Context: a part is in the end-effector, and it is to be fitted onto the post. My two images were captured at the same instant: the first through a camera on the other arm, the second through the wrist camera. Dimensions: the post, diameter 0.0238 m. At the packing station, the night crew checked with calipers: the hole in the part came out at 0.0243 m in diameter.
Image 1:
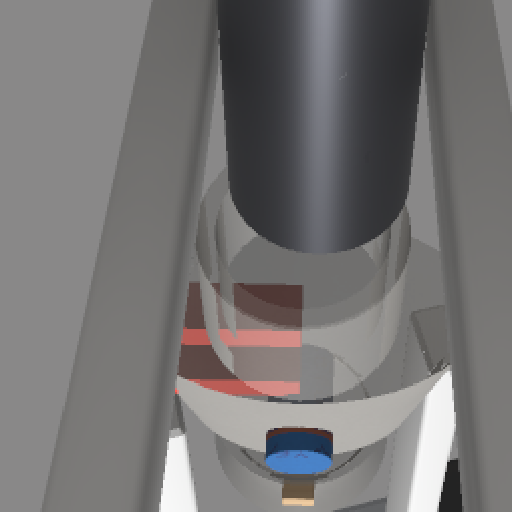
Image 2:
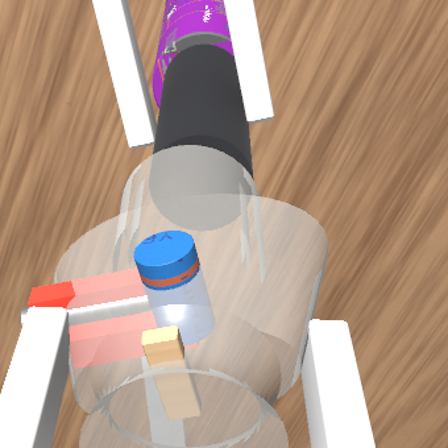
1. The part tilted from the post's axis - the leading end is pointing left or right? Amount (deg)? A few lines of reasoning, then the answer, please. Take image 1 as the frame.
Leading end at (303, 228)
50 mm back along its center line: (301, 378)
If it were straight, that would be at (301, 393)
The difference has a component of 0.6 px left
At about 5.99 px/mm, that's 0.6 / 5.99 = 0.1 mm
Its back end leans asin(0.1 / 50) = 0° that way
So: 0°
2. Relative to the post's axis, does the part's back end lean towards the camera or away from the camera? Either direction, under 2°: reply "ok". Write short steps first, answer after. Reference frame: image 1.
Leading end at (303, 228)
50 mm back along its center line: (301, 378)
If it were straight, that would be at (301, 393)
The difference has a component of 14.6 px away from the camera
At about 5.6 px/mm, that's 14.6 / 5.6 = 2.6 mm
Its back end leans asin(2.6 / 50) = 3° that way, so its leading end points towards the camera
So: Away
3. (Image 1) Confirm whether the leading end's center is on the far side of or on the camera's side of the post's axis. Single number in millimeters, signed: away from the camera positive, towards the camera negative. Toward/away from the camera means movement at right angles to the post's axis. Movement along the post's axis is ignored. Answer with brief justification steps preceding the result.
Image 1: leading end at (303, 228), post at (319, 175)
Image 2: leading end at (190, 208), post at (201, 184)
Let g be the gap along the axis, d the offset away from image 1's camera, and s the offset to the right in image 1
s ≈ -2.1 mm
In image 1 it looks 7.3 mm out along the axis: 0.58 g - 0.82 d - 0.01 s = 7.3
In image 2 it looks 5.1 mm out along the axis: 0.43 g + 0.88 d - 0.22 s = 5.1
Solving: g = 11.8 mm, d = -0.5 mm
So: -0.5
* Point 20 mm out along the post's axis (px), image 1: (317, 256)
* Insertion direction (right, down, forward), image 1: [0.02, -0.68, -0.73]
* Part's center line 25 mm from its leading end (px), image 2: (188, 273)
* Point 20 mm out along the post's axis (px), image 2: (200, 226)
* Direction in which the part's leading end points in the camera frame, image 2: [0.01, -0.63, 0.78]
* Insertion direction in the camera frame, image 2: [0.02, -0.59, 0.81]
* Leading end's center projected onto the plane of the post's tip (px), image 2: (192, 184)
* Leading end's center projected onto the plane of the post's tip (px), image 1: (303, 178)
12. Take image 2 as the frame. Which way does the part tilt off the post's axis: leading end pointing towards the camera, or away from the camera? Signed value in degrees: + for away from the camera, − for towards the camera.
-3
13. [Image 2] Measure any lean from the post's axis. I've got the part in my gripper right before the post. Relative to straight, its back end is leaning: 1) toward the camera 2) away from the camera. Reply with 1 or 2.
2
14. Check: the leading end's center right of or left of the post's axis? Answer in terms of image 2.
Left
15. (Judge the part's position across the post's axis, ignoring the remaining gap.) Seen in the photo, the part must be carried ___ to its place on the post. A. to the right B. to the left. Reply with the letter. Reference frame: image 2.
A
